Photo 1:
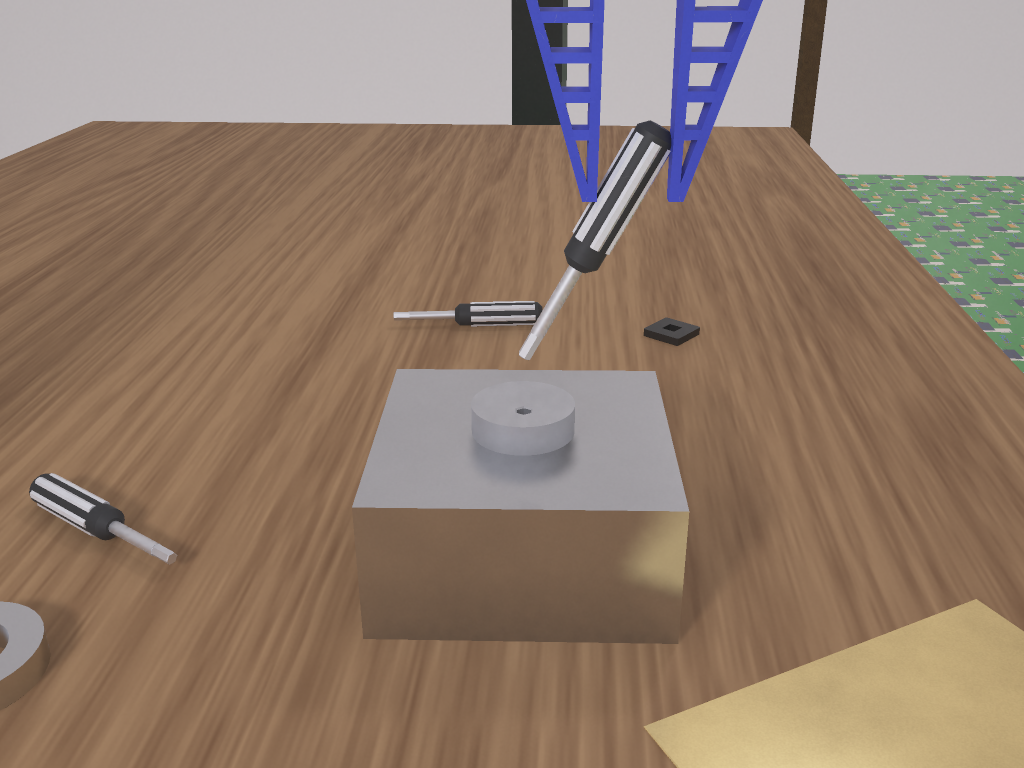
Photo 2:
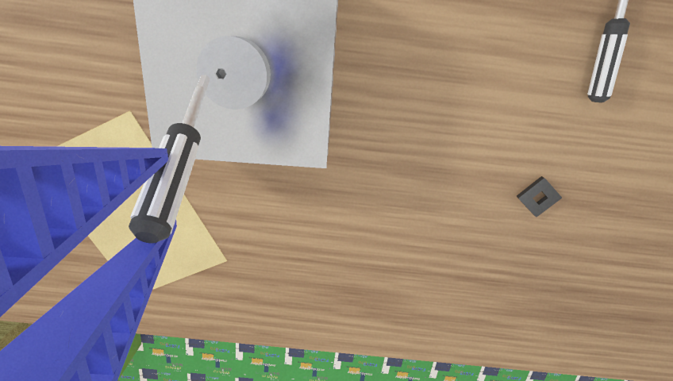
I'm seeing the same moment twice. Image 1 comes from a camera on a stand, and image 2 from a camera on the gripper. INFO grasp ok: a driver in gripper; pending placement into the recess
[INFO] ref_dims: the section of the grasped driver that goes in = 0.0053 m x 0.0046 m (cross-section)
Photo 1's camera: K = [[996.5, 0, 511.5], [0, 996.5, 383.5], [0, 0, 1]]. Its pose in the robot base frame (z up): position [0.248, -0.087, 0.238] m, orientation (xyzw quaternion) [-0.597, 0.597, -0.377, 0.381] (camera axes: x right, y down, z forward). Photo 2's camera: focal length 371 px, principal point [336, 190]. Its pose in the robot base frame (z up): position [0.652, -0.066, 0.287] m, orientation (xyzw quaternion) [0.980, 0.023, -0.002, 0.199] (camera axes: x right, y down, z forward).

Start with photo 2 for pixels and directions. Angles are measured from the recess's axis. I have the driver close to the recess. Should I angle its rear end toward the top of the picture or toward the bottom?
Top
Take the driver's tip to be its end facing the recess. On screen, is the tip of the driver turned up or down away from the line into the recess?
up
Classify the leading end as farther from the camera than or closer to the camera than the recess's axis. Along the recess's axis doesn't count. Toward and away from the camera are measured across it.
farther
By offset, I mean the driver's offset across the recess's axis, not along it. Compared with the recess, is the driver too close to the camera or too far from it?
Too far
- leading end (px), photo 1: [523, 356]
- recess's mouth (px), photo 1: [523, 410]
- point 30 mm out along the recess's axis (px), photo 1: [523, 337]
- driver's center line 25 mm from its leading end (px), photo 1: [557, 299]
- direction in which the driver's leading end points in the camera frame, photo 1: [-0.48, 0.81, 0.35]
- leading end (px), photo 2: [205, 78]
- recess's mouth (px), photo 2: [220, 74]
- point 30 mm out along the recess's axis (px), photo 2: [202, 80]
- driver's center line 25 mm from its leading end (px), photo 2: [193, 110]
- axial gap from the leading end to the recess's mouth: 22.7 mm
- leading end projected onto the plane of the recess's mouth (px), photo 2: [218, 73]
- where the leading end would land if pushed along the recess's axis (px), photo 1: [523, 411]
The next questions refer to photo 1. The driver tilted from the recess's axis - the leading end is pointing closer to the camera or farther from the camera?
closer
